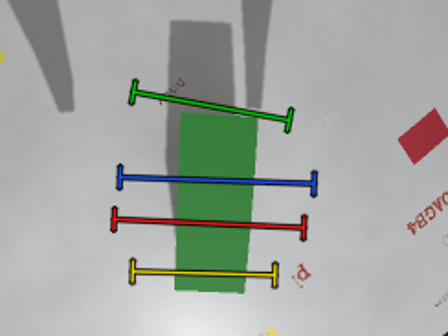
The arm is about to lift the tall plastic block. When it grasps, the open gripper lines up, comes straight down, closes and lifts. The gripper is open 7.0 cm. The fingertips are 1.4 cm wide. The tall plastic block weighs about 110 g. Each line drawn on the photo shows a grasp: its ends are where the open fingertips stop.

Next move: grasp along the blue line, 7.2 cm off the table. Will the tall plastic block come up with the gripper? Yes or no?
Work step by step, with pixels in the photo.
Open fingertips: (119, 177) and (314, 183)
Way in: clear.
Between the pads: nothing. They close 0.3 cm short of it.
Answer: No
